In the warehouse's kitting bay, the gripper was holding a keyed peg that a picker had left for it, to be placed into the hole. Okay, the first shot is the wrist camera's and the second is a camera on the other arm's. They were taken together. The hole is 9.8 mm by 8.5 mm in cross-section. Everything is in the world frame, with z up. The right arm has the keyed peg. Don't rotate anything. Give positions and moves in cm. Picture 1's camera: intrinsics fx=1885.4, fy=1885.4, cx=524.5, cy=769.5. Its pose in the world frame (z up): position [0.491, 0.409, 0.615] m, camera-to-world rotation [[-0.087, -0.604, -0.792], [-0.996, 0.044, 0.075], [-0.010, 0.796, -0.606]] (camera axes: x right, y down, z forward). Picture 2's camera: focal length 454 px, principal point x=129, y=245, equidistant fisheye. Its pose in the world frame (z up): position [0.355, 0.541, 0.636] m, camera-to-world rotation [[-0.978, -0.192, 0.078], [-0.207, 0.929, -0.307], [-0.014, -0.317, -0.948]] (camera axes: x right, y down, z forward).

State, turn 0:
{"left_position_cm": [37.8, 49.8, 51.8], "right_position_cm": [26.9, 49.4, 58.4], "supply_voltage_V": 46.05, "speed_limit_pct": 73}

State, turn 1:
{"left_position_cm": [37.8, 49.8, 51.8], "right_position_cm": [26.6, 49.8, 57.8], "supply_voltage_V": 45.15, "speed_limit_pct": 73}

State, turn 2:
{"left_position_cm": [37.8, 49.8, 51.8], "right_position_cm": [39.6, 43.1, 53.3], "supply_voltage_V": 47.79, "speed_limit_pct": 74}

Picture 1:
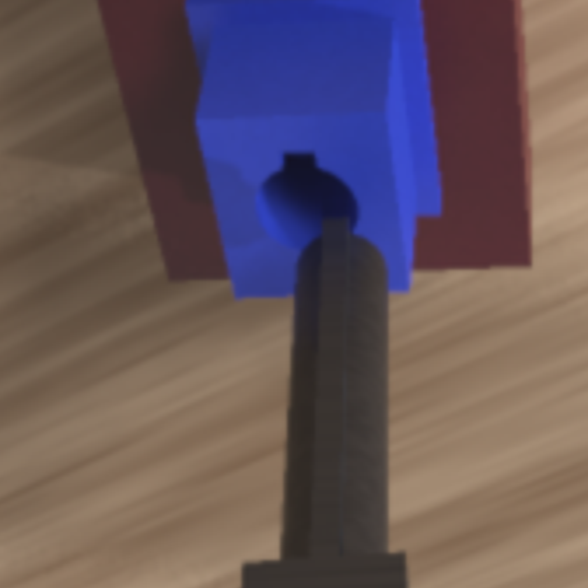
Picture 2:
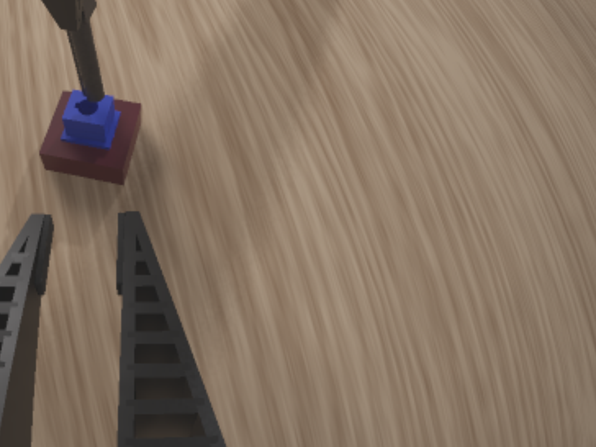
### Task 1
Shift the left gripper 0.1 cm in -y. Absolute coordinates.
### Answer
[37.8, 49.7, 51.8]

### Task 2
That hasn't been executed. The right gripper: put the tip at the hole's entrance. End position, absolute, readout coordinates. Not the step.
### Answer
[39.9, 43.4, 52.9]
